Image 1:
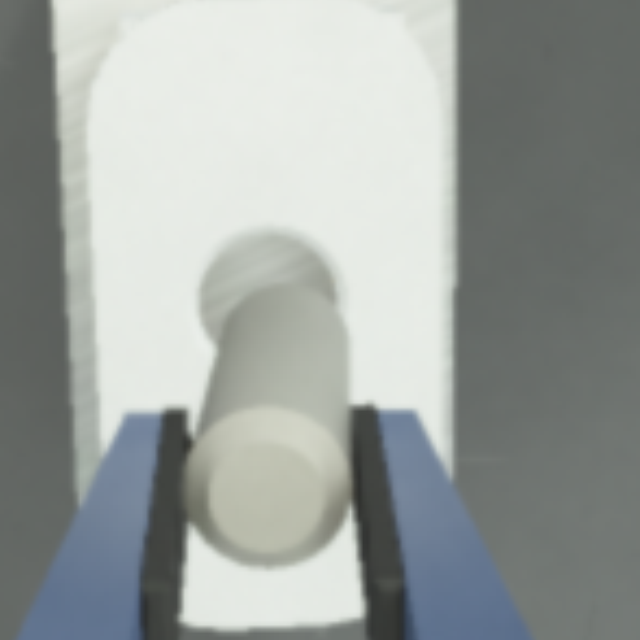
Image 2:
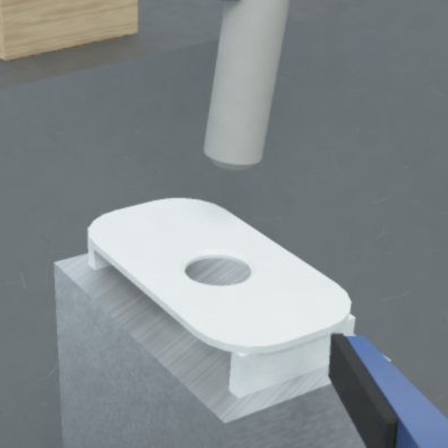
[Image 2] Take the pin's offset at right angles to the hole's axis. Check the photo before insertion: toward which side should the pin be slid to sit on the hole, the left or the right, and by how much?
The left, 1.4 mm
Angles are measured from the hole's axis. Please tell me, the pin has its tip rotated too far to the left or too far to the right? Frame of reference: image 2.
Too far to the left.
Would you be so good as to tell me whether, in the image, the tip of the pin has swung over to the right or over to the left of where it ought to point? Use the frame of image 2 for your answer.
It has swung 6° over to the left.
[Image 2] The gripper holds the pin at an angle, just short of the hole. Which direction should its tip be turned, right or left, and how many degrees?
Right, 6 degrees
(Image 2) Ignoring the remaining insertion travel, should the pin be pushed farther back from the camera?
Yes.
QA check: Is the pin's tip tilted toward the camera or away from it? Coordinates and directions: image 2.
The tip is tilted 3° toward the camera.
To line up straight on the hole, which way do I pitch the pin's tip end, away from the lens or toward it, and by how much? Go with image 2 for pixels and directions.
Away from the lens, 3°
